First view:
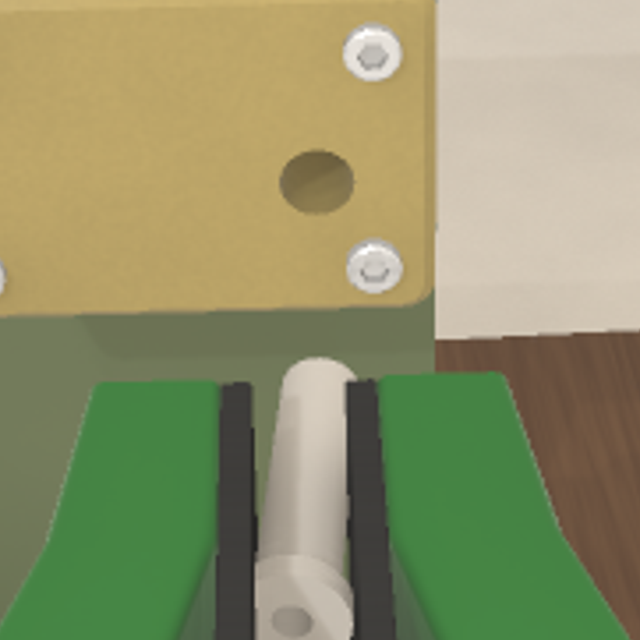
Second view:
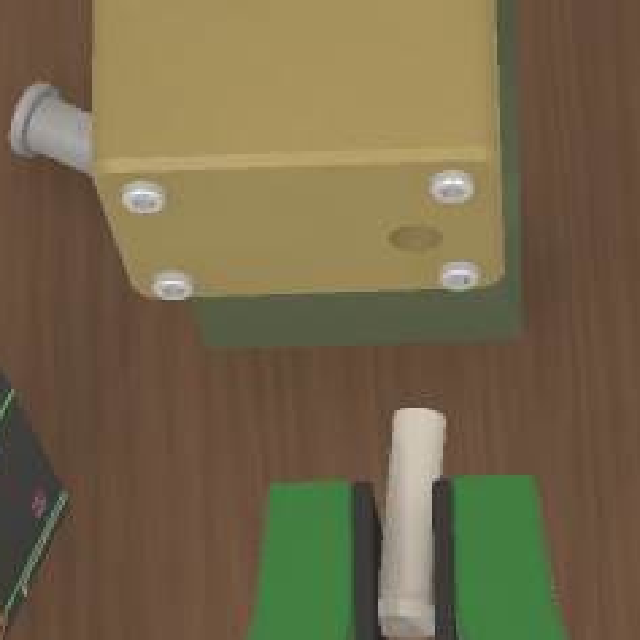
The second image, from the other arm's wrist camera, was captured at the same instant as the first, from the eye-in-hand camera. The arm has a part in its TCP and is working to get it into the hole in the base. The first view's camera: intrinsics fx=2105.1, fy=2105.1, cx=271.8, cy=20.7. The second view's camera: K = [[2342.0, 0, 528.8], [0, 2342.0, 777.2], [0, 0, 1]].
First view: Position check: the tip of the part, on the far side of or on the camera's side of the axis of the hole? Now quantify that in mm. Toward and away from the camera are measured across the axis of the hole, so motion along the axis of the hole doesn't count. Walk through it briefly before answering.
The first view: tip at (320, 389), hole at (317, 182)
The second view: tip at (419, 418), hole at (415, 238)
Let g be the gap along the axis, d the offset away from the first view's camera, and s the offset to the right in the first view
s ≈ -0.5 mm
In the first view it looks 16.3 mm out along the axis: 0.51 g + 0.86 d = 16.3
In the second view it looks 20.7 mm out along the axis: 0.88 g + 0.48 d - 0.03 s = 20.7
Solving: g = 19.5 mm, d = 7.4 mm
Final answer: 7.4 mm to the far side

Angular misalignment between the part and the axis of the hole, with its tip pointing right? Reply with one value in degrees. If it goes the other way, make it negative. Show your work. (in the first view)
Tip at (320, 389)
20 mm back along its center line: (299, 560)
If it were straight, that would be at (328, 560)
The difference has a component of 28.5 px left
At about 14.16 px/mm, that's 28.5 / 14.16 = 2.0 mm
Its back end leans asin(2.0 / 20) = 6° that way, so its tip points right
Final answer: 6

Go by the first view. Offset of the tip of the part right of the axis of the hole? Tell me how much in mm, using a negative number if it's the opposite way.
-0.5
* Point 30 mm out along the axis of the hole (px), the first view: (327, 393)
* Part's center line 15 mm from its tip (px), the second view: (409, 536)
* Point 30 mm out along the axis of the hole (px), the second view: (420, 475)
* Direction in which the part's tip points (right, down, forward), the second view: [0.07, -0.96, 0.27]
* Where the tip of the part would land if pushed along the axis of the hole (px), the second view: (416, 268)
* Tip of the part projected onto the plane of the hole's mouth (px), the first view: (314, 254)
